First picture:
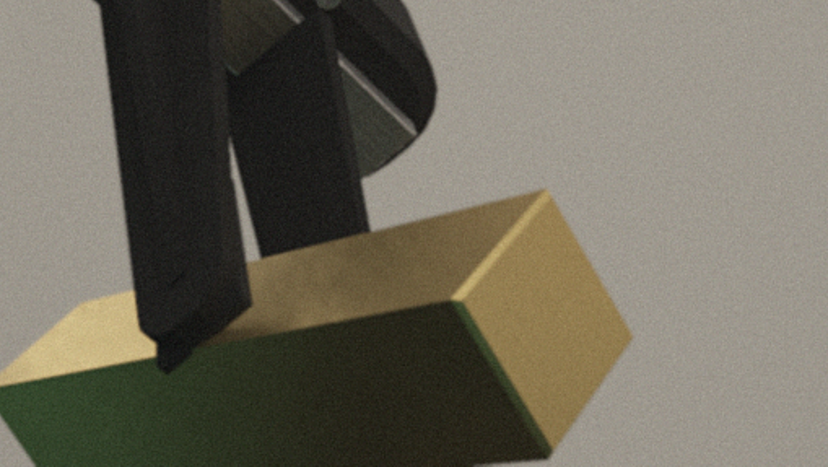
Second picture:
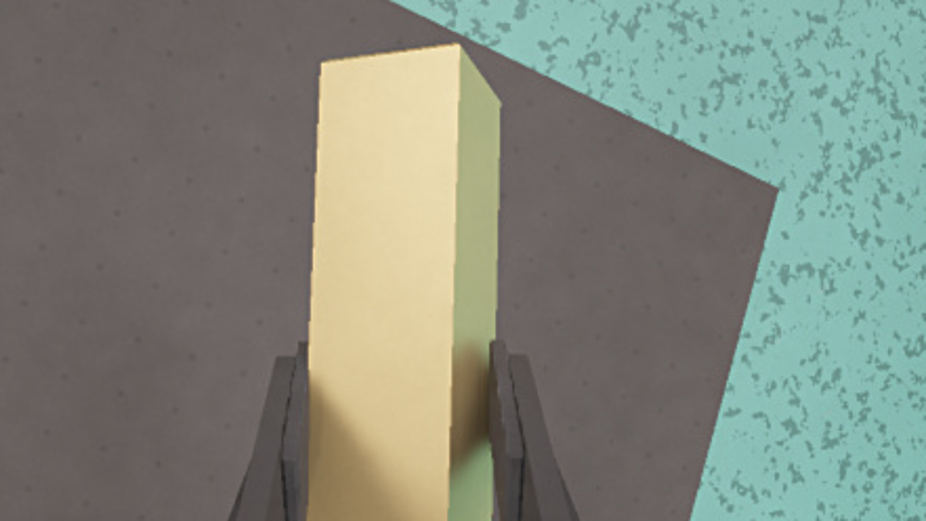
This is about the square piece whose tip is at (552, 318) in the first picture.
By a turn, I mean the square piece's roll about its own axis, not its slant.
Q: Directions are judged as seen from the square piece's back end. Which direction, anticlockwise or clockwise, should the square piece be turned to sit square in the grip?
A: Clockwise
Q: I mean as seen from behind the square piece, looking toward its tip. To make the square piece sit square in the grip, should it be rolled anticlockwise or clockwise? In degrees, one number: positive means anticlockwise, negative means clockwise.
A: -20
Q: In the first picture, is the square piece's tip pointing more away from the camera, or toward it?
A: Toward
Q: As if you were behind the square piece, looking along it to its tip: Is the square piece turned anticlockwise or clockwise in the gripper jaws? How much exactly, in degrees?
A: Anticlockwise, 20°
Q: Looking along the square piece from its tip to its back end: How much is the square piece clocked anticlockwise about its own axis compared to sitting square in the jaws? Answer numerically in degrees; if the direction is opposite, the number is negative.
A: -20
